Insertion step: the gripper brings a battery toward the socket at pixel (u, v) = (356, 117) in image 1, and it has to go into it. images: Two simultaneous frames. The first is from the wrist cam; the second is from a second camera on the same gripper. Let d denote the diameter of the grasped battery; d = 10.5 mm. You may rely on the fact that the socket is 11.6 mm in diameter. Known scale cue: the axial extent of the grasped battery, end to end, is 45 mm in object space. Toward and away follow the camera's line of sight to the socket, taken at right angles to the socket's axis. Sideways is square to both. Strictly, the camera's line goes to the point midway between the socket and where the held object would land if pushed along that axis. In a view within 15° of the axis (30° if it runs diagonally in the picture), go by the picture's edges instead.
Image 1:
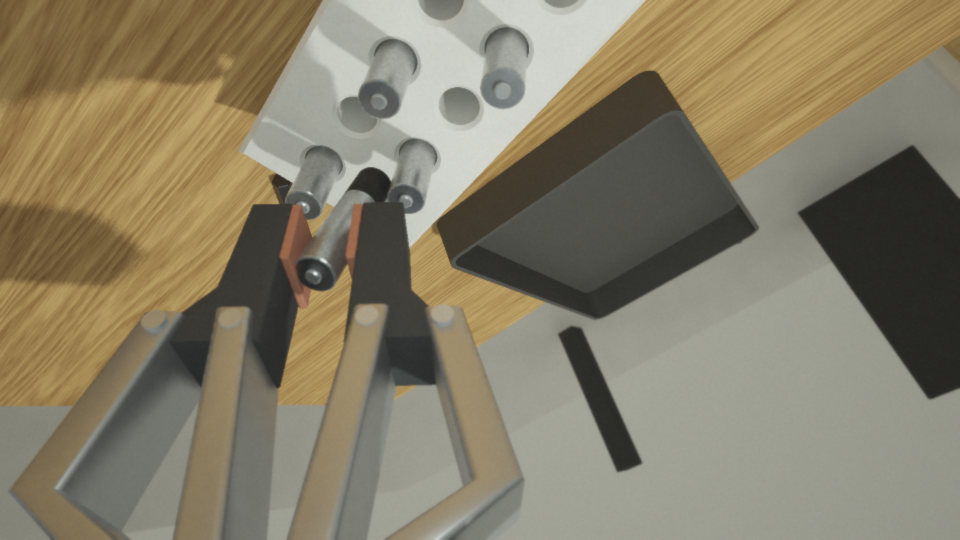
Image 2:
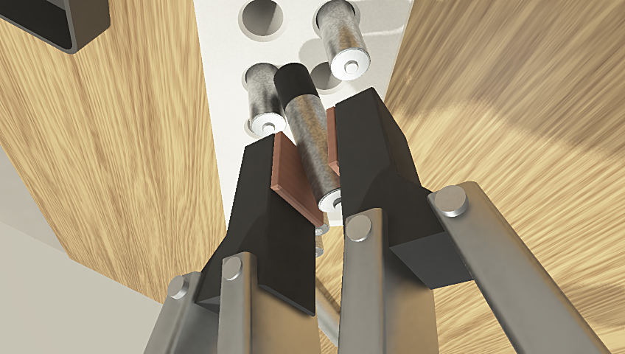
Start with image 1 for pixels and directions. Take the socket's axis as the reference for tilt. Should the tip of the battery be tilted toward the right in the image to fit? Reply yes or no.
no
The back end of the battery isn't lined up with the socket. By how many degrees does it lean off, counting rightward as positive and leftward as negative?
-8°
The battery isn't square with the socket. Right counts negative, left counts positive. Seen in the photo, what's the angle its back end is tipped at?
8°
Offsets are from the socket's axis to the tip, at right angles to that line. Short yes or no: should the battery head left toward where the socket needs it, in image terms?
Yes
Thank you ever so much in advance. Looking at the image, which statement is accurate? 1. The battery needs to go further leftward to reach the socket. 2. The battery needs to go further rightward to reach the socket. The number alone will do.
1
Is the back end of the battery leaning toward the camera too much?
Yes
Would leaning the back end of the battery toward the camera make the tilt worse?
Yes
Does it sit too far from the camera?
Yes.
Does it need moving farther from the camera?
No.
